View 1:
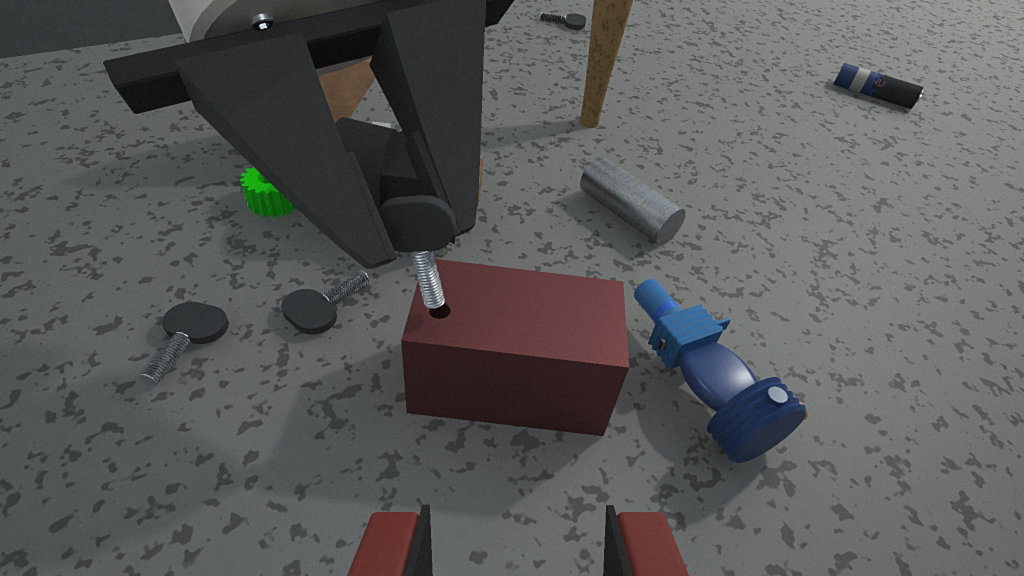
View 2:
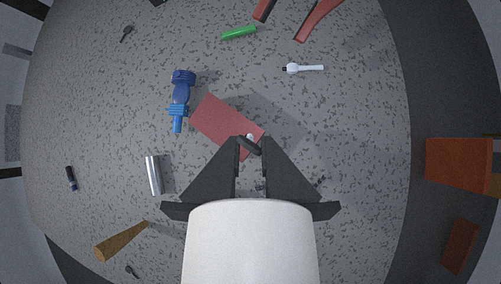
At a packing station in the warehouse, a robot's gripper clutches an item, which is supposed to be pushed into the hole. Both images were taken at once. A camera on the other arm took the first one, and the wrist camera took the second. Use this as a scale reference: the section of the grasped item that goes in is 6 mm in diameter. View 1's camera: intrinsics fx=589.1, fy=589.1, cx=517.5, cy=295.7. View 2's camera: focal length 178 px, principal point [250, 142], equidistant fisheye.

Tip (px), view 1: [434, 302]
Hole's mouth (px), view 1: [439, 310]
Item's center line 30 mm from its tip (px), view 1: [411, 209]
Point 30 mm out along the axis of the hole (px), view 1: [439, 231]
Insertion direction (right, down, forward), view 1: [-0.09, 0.69, 0.71]
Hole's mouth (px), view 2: [248, 137]
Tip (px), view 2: [249, 136]
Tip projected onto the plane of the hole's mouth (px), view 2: [250, 136]
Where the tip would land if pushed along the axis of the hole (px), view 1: [434, 313]

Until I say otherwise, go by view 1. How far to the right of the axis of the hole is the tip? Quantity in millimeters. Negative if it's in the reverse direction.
-1.3

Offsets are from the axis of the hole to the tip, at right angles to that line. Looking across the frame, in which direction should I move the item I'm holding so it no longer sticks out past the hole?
To the right.

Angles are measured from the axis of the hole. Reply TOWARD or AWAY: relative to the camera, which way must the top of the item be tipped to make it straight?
TOWARD

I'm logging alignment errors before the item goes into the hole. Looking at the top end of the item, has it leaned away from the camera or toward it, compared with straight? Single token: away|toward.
away

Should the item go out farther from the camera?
Yes

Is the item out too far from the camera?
No

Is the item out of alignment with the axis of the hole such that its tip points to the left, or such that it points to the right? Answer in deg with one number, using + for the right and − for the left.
11

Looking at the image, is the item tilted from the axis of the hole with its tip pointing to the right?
Yes

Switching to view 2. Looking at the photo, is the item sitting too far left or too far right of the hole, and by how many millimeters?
Too far right, 1.8 mm
